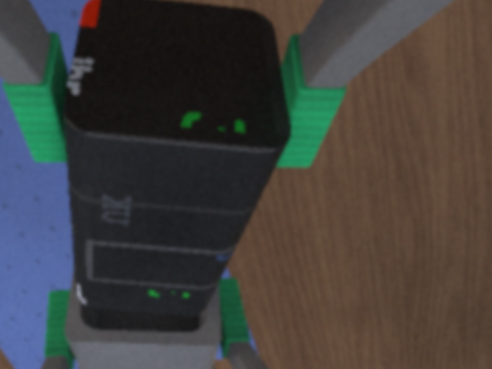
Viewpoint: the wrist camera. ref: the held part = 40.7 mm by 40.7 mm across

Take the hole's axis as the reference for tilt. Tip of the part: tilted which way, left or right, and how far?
6° to the left
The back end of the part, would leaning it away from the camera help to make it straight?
Yes
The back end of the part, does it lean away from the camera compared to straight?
No
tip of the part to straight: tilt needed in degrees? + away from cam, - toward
-2°
